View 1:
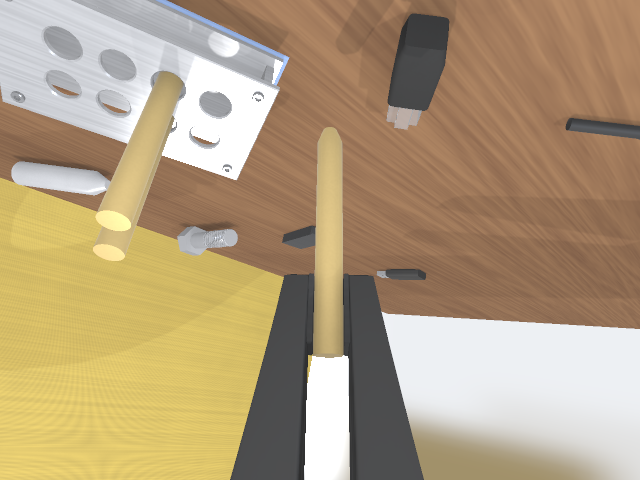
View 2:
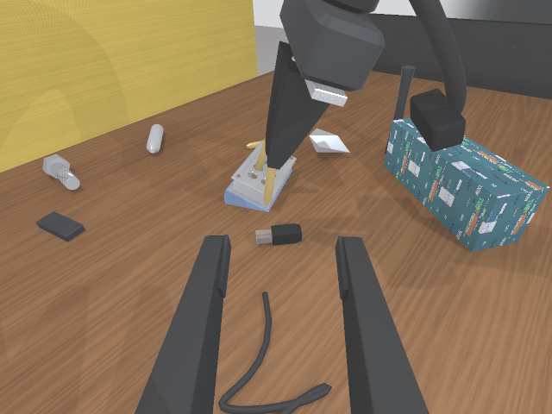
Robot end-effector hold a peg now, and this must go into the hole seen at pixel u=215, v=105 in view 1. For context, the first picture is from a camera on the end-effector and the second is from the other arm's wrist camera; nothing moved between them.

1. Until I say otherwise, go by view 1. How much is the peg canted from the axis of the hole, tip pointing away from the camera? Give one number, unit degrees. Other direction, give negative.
-12
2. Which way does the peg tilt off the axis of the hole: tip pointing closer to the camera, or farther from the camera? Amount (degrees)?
12° closer
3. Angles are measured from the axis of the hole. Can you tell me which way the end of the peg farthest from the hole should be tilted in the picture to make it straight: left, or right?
Left
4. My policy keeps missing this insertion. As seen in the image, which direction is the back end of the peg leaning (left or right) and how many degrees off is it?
Right, 3 degrees
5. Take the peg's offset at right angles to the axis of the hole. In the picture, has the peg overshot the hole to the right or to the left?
It has overshot to the right.
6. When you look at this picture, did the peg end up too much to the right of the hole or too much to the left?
right
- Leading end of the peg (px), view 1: [330, 131]
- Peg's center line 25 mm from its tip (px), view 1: [329, 194]
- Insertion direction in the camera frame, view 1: [0.02, -0.80, 0.60]
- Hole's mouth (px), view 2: [266, 181]
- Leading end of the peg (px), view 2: [267, 203]
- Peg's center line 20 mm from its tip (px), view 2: [269, 188]
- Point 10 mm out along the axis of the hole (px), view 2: [268, 175]
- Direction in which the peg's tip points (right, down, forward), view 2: [-0.10, 0.68, 0.73]
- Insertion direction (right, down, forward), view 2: [-0.31, 0.67, 0.68]
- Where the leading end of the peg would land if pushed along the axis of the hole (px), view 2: [264, 209]
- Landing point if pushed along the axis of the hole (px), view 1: [330, 116]
